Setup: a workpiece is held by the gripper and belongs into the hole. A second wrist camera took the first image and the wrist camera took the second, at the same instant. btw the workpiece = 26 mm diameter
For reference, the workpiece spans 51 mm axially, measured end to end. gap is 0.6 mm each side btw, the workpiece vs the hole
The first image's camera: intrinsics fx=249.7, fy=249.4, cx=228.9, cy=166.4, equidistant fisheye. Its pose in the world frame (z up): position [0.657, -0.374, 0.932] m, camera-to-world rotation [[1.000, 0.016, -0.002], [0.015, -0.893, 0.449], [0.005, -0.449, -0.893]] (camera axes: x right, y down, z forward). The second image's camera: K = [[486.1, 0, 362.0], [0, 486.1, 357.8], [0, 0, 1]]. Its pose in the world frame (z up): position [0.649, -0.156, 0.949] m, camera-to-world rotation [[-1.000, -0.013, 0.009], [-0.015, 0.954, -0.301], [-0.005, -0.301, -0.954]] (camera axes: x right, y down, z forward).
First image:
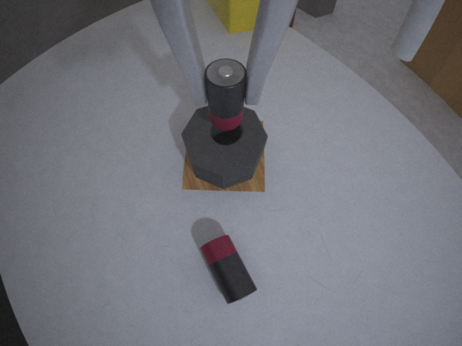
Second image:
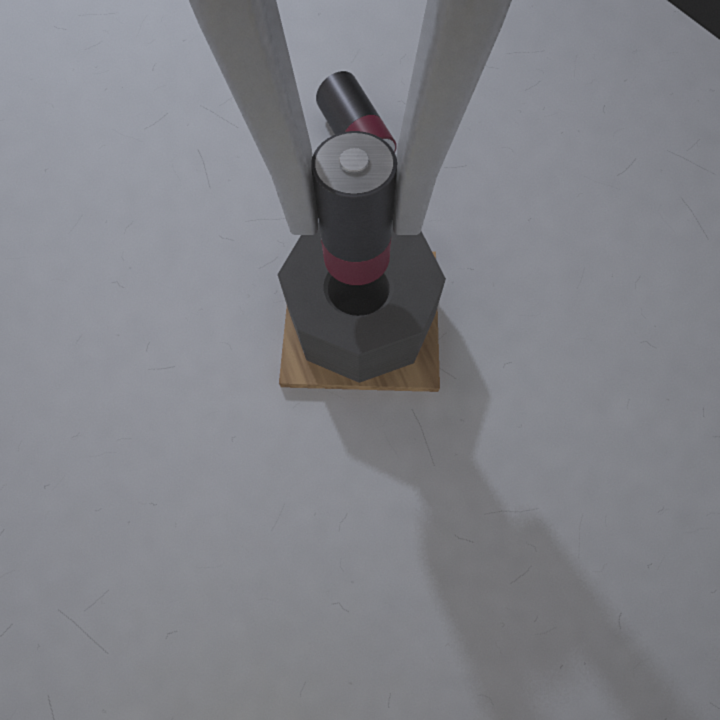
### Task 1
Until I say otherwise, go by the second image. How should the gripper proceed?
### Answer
It's lined up and straight, so slide it straight in.
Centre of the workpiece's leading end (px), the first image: (226,116)
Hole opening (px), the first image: (225,130)
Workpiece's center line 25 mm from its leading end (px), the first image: (225,96)
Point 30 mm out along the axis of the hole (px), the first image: (225,110)
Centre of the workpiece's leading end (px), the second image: (356,257)
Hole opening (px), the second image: (358,286)
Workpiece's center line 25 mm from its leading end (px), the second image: (355,216)
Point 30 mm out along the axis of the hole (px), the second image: (357,245)
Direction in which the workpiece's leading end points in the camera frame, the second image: [0.01, 0.38, 0.93]
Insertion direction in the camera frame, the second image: [0.00, 0.38, 0.93]
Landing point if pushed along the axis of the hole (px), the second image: (357,285)
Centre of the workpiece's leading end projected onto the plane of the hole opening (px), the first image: (226,130)
